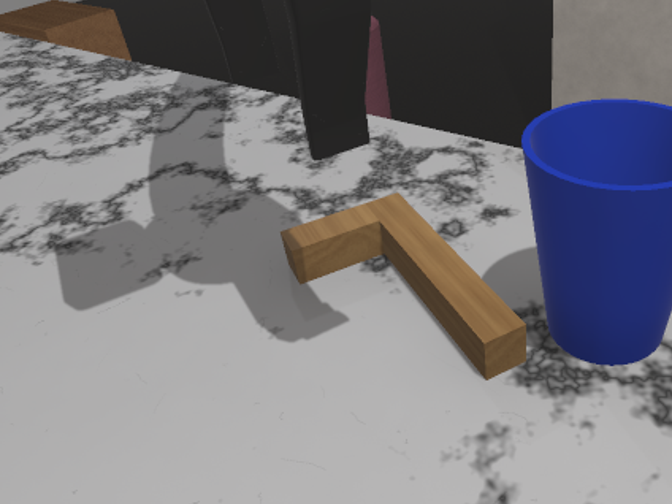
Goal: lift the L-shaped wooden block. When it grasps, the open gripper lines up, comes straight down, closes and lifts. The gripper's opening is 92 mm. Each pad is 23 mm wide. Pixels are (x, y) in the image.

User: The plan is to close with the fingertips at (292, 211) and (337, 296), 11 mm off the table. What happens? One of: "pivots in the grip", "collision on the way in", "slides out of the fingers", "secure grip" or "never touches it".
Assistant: secure grip
